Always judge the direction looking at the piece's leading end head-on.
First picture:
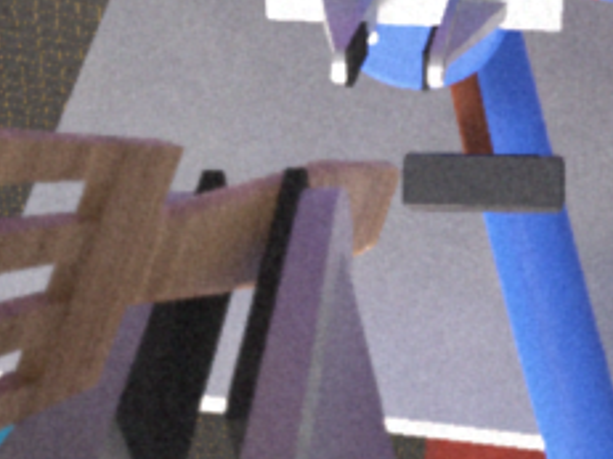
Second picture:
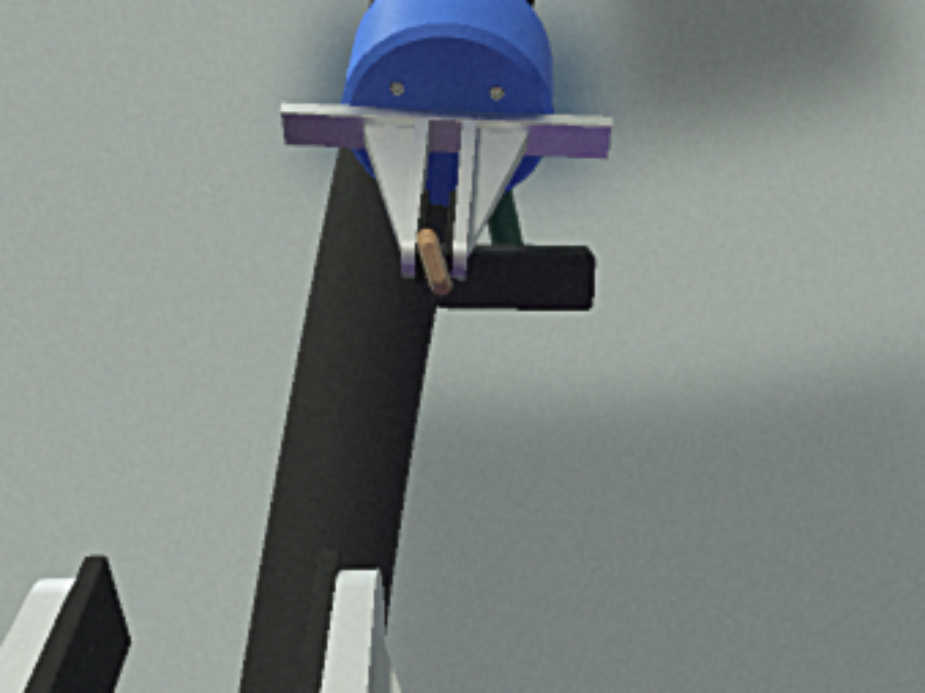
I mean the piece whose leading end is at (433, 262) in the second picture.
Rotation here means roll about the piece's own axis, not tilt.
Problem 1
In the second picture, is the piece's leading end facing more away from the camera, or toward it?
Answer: toward

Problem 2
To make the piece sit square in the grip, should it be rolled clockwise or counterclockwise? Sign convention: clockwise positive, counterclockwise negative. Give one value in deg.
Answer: 20
